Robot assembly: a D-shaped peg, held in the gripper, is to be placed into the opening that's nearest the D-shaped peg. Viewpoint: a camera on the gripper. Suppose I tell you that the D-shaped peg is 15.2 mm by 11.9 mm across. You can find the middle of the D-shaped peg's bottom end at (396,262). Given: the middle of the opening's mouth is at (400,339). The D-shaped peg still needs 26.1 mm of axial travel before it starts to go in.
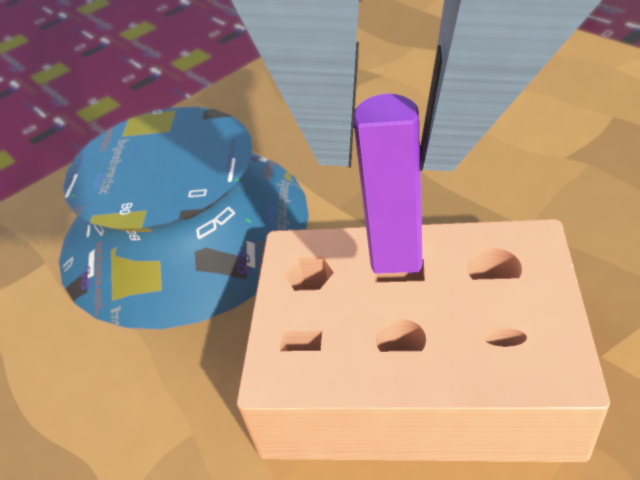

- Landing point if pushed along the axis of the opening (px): (400,317)

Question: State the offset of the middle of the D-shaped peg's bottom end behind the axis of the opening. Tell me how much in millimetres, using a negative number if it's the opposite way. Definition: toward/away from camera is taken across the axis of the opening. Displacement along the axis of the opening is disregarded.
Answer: 8

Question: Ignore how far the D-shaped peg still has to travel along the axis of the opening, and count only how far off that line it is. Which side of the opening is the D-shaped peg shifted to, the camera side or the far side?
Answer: The far side, 8 mm.

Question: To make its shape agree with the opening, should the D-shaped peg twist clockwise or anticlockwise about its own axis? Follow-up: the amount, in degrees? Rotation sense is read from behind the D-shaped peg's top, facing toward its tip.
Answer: 0 degrees
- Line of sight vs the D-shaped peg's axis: 40 degrees
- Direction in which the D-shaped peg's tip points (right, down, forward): [0.13, 0.67, 0.73]

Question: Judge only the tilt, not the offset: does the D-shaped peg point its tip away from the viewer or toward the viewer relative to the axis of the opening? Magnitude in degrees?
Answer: 3 degrees away
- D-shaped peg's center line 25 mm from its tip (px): (391,201)
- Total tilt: 3 degrees
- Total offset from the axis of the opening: 8 mm
